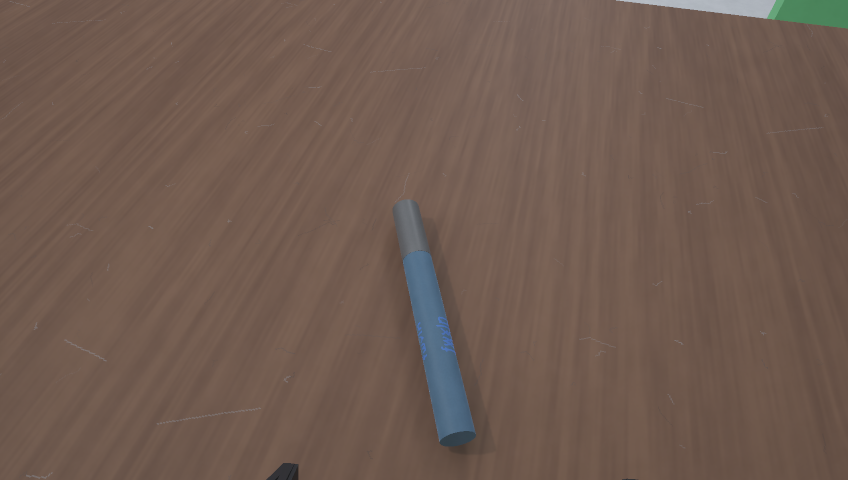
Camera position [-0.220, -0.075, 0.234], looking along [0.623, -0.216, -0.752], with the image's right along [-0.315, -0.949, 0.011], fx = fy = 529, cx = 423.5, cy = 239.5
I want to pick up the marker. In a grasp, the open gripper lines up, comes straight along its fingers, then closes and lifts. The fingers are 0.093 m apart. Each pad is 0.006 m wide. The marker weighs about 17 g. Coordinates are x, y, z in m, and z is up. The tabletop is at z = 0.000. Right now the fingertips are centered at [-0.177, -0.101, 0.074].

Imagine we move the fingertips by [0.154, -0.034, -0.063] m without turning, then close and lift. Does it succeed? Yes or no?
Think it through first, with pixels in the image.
Open fingertips: [331, 223] and [493, 229]
Their height above the table: 0.011 m
Way in: clear.
The fingers overlap it by 0.011 m from their tips.
Width at the pads: 0.015 m
Once gripped, the pads press on it about 15° from head-on.
Weight: about 17 g
Center of mass: [427, 304]
The pads can hold that.
Answer: Yes
